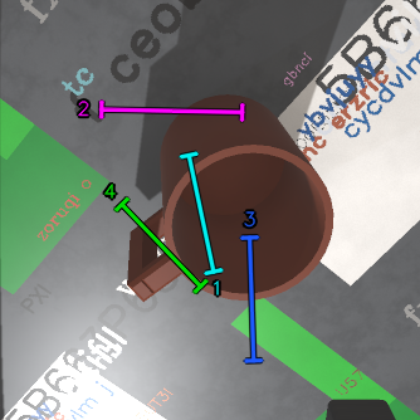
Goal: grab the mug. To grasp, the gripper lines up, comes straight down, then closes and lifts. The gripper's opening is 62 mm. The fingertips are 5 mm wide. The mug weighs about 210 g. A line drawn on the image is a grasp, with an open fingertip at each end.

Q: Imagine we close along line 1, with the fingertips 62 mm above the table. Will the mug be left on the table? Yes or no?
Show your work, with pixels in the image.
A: Open fingertips: [188, 155] and [213, 271]
Way in: a finger hits the mug at [200, 171].
Answer: Yes
